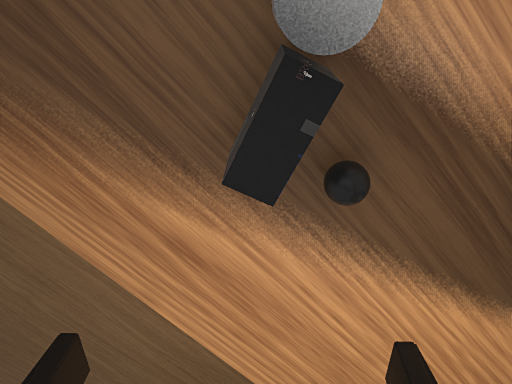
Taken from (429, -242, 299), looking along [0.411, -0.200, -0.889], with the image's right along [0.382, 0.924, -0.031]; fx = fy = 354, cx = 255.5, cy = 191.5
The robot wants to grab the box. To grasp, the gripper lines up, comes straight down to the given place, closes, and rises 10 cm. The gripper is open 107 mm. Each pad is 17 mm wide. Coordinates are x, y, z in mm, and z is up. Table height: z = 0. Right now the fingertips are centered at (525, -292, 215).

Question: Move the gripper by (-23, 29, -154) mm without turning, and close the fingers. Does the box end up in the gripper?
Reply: Yes

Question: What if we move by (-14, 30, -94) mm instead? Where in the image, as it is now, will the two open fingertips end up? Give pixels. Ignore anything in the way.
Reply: (193, 178) and (386, 181)

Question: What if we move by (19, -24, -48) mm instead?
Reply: (111, 306) and (321, 311)

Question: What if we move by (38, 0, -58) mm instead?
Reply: (174, 305) and (372, 310)

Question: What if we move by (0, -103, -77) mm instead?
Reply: (3, 283) and (178, 286)
